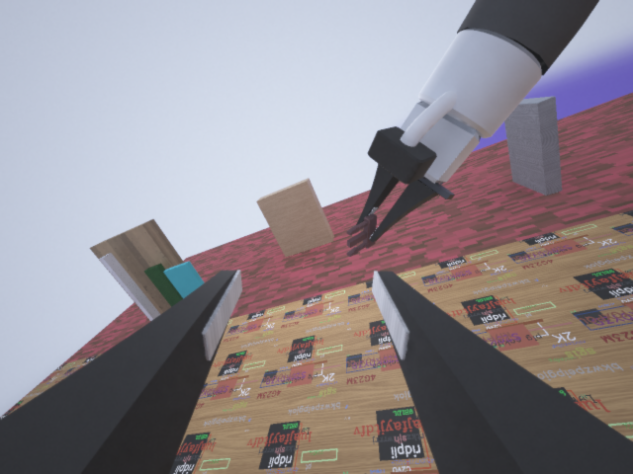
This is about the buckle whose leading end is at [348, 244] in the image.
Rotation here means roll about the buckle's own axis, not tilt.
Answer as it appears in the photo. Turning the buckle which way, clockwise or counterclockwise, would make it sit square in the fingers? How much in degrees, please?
clockwise, 21°

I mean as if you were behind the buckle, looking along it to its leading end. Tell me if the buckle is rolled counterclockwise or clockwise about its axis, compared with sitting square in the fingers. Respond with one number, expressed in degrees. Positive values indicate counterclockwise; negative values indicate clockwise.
-21
